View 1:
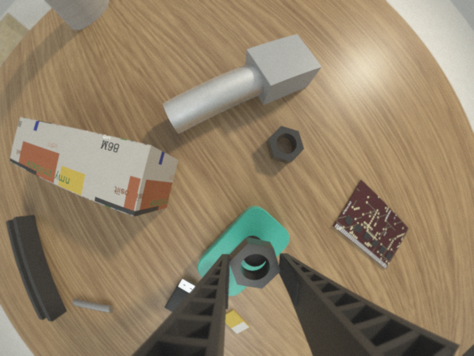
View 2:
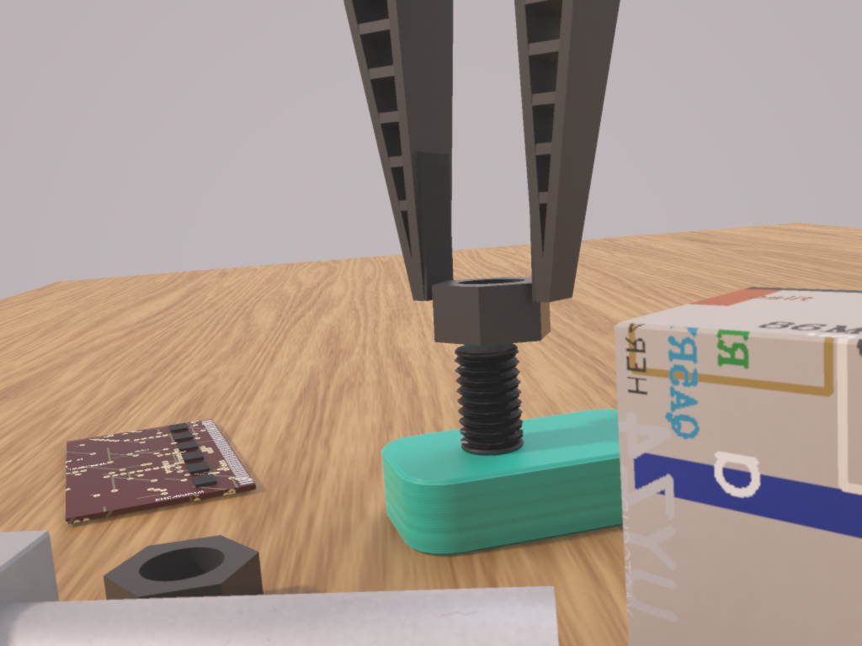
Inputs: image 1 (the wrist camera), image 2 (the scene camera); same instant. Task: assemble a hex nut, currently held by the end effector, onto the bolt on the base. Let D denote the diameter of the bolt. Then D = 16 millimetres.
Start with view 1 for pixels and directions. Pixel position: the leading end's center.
(253, 258)
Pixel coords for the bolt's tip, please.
(255, 255)
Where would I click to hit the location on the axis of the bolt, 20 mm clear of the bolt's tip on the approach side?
(259, 267)
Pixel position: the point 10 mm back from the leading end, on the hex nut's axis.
(254, 264)
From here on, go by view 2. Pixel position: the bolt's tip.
(485, 347)
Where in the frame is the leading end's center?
(493, 337)
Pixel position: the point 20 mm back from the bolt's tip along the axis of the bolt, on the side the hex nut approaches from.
(480, 265)
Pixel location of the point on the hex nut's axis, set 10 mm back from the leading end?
(491, 296)
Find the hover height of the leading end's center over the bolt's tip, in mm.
2.3 mm
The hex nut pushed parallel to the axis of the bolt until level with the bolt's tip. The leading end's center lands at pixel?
(494, 346)
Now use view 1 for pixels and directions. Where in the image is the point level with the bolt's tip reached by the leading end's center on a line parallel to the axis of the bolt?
(252, 257)
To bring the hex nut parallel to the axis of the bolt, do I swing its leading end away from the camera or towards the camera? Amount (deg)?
away, 3 deg
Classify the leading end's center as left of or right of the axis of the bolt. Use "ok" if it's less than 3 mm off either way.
ok
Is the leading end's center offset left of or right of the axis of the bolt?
left
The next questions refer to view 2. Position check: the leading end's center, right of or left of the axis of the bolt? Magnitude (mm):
right, 2.0 mm
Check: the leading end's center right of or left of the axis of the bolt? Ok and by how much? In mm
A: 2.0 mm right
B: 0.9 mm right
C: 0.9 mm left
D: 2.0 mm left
A
